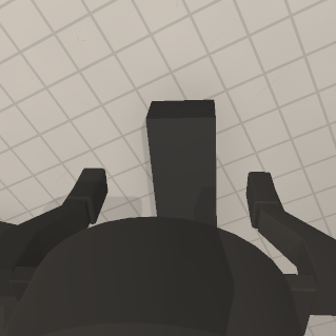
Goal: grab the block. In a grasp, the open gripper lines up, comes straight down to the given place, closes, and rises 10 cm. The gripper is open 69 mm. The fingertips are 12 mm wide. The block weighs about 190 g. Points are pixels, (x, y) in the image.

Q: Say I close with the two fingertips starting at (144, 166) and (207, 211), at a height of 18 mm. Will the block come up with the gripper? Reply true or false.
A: false
